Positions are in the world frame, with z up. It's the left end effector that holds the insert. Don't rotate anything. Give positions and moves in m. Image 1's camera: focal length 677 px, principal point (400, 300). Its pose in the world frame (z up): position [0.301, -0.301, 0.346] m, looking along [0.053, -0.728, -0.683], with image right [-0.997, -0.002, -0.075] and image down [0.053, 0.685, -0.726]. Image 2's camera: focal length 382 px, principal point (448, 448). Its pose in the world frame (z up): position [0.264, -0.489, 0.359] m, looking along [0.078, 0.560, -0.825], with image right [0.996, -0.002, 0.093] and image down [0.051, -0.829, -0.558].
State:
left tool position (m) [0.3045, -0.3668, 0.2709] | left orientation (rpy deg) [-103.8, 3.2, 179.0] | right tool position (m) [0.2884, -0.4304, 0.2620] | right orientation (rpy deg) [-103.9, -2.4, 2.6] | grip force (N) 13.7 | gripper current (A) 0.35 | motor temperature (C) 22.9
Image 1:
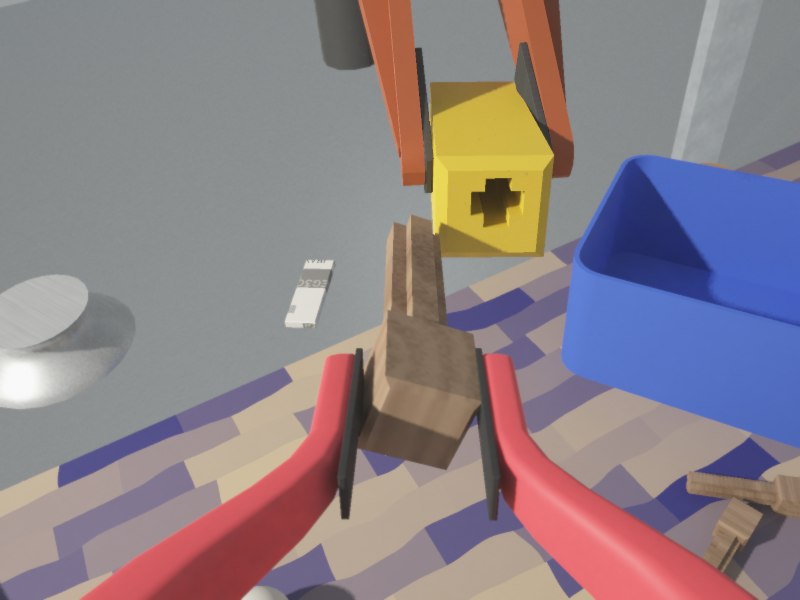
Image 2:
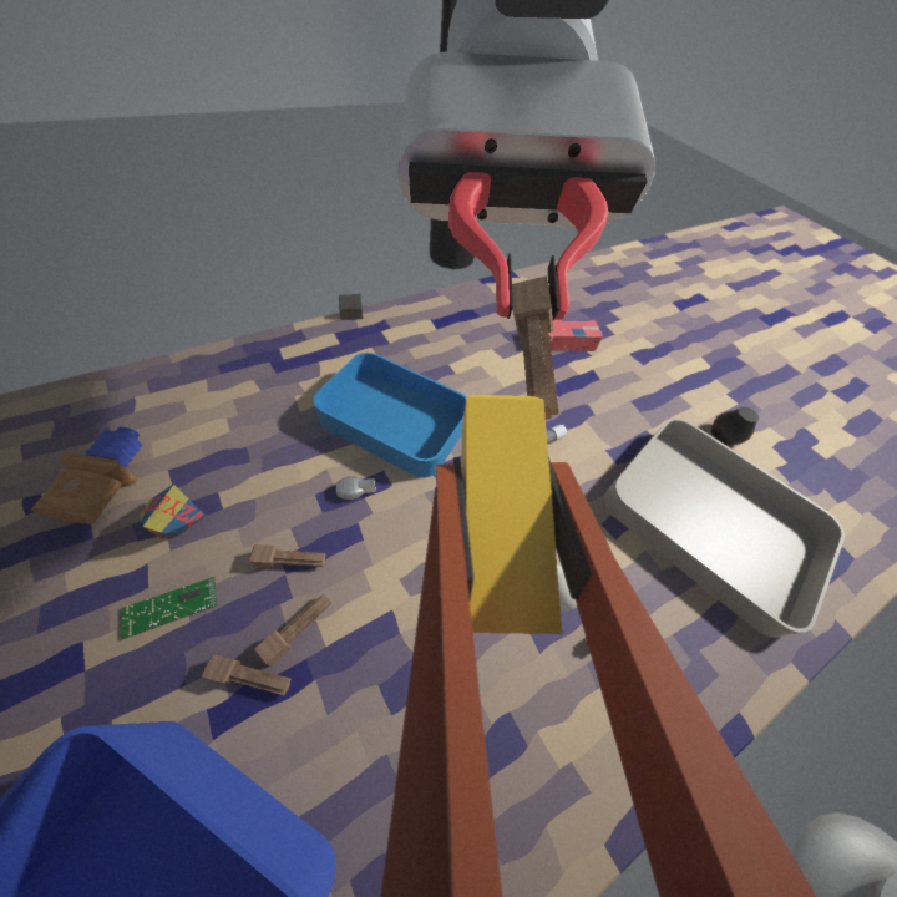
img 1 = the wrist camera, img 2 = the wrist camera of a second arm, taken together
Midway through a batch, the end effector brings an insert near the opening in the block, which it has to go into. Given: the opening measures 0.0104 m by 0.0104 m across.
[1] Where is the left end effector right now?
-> [0.3045, -0.3668, 0.2709]
